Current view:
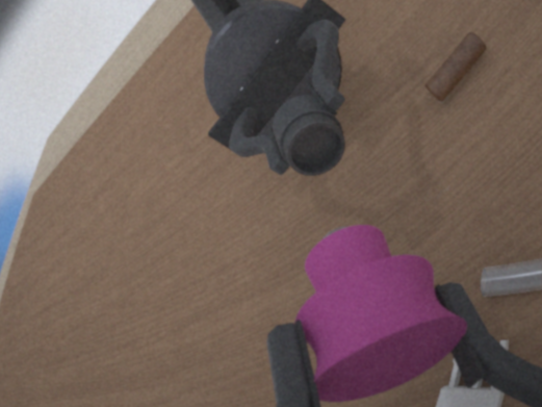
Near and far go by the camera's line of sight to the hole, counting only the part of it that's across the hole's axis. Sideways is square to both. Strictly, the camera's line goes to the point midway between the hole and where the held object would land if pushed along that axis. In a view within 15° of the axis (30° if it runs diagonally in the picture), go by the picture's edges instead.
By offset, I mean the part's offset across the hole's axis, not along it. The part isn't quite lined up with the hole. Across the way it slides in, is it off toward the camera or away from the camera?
away

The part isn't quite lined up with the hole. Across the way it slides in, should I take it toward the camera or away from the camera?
toward

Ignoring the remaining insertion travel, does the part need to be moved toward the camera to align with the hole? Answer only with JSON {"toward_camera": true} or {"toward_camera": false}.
{"toward_camera": true}

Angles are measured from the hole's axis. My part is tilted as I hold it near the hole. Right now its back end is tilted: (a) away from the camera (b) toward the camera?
a

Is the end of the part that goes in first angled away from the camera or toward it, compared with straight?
toward

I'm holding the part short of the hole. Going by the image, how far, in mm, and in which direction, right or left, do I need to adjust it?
5.7 mm, right

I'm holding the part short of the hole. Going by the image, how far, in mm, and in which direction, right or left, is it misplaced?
5.7 mm, left
